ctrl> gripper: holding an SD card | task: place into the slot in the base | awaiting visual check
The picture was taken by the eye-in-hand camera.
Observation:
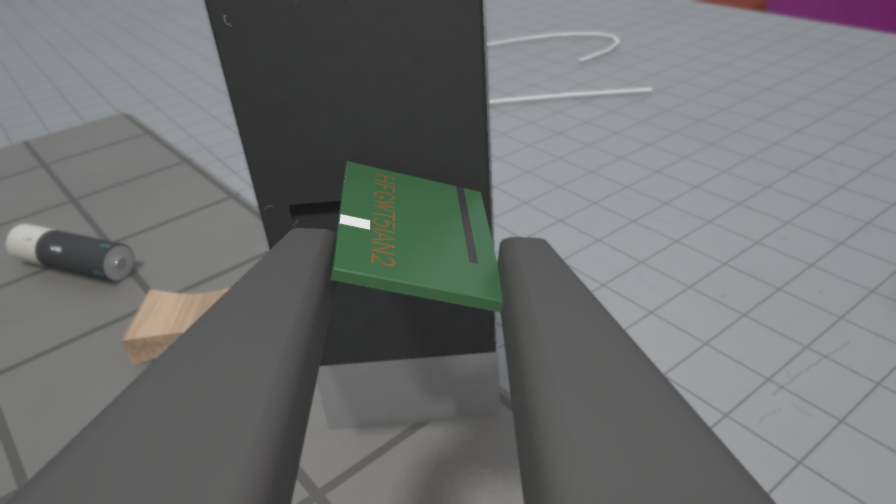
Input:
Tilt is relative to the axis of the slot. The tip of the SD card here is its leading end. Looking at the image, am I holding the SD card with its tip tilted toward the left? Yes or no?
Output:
Yes
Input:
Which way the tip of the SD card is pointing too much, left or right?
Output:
It points too much to the left.
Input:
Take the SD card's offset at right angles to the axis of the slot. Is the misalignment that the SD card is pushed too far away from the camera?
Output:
No
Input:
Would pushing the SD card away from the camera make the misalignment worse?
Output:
No
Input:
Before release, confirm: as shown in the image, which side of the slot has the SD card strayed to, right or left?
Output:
Right
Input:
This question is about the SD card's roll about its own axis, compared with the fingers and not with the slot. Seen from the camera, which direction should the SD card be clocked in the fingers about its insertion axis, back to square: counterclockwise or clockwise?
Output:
counterclockwise
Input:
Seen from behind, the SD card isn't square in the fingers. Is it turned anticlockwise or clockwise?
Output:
clockwise
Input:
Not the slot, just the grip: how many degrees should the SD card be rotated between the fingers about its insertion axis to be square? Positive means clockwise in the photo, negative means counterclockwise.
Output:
-13°
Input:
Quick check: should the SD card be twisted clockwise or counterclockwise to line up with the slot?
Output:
counterclockwise
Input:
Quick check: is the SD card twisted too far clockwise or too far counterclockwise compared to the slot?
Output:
clockwise
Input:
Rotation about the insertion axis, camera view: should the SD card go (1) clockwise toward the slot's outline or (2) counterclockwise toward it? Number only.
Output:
2
